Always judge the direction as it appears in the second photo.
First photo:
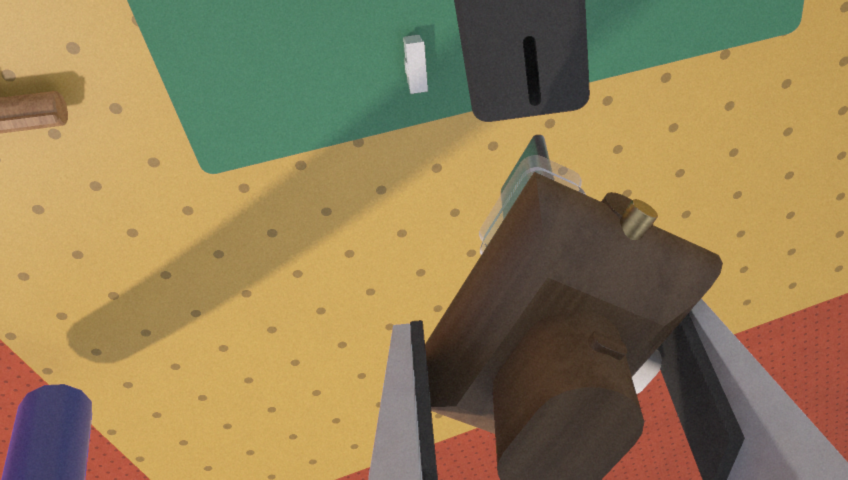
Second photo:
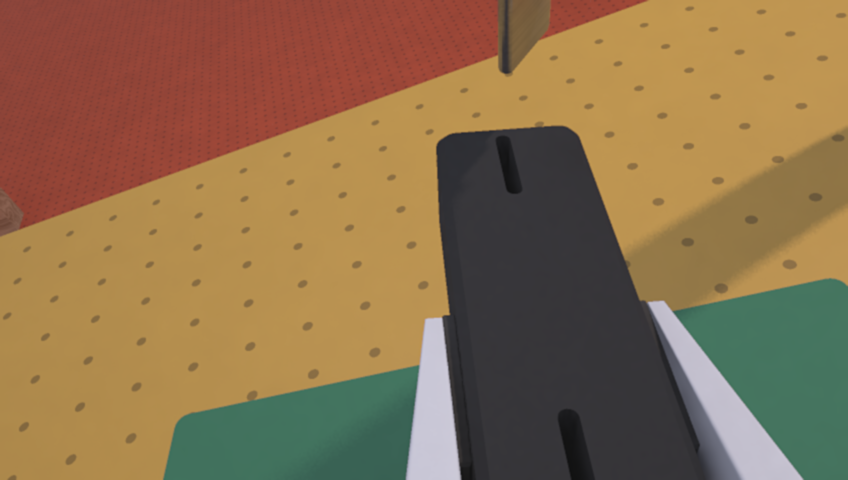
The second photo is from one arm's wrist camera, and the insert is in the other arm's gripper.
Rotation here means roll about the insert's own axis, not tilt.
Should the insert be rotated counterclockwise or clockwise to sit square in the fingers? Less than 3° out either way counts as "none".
counterclockwise
